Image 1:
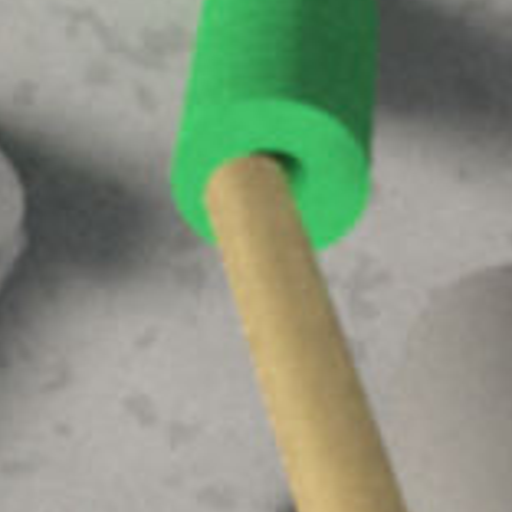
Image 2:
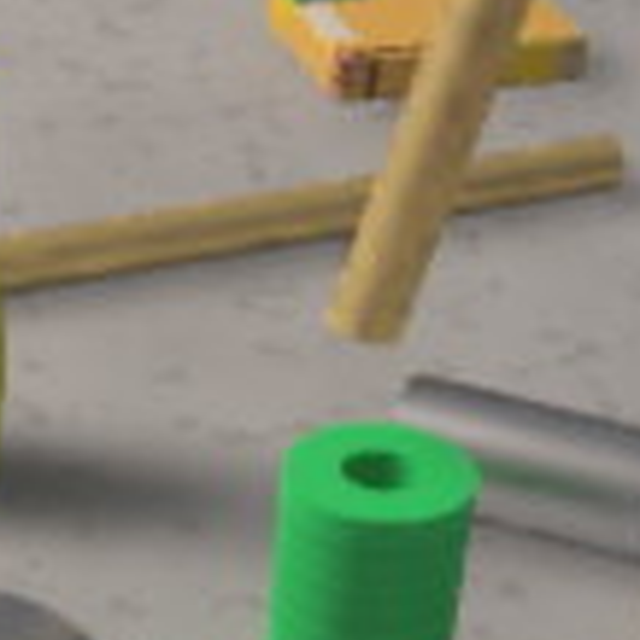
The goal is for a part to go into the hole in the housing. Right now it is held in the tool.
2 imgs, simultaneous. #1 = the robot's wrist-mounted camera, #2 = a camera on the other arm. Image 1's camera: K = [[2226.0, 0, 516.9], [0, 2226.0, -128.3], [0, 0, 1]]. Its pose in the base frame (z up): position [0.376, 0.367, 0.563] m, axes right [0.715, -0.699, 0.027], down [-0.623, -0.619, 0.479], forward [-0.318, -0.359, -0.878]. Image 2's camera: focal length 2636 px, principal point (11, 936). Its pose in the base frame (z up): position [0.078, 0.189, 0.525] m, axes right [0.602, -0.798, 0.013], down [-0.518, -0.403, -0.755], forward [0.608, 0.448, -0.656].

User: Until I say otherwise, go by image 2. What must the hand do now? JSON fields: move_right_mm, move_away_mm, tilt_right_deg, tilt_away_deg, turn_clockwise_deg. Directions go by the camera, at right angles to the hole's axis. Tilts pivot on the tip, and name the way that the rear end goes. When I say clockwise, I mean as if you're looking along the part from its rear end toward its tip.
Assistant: {"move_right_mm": 3.1, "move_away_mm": -6.7, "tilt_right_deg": -14, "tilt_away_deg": -7, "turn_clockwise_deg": 0}
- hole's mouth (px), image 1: (271, 182)
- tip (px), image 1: (247, 191)
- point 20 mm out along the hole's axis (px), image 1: (254, 323)
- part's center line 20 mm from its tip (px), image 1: (293, 330)
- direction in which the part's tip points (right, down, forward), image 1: [-0.29, -0.43, 0.86]
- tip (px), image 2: (363, 328)
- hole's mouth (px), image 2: (380, 470)
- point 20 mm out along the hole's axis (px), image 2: (403, 279)
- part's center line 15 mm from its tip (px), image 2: (419, 181)
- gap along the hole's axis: 11.2 mm
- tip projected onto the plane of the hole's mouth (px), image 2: (352, 432)
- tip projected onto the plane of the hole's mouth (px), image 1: (257, 117)
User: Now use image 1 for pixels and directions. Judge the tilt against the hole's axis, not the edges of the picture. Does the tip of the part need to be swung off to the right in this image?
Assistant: Yes.
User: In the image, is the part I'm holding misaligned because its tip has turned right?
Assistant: No
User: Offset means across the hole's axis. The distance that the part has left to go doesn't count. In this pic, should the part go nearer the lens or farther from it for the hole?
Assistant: Farther
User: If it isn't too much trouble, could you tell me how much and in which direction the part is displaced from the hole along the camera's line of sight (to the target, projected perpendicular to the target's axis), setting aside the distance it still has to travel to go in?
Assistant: 7.1 mm toward the camera
